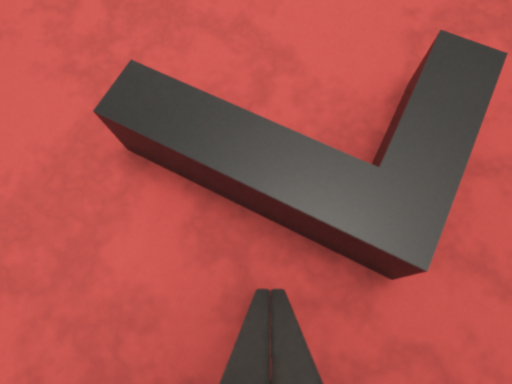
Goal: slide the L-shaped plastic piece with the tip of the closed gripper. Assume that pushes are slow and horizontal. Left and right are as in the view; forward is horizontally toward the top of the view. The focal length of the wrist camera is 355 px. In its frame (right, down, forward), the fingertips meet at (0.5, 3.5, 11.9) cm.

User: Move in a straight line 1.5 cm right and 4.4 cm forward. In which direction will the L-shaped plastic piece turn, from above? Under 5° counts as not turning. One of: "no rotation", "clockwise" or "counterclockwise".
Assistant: no rotation

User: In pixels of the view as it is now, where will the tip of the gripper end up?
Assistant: (308, 173)

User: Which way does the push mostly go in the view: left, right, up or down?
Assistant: up
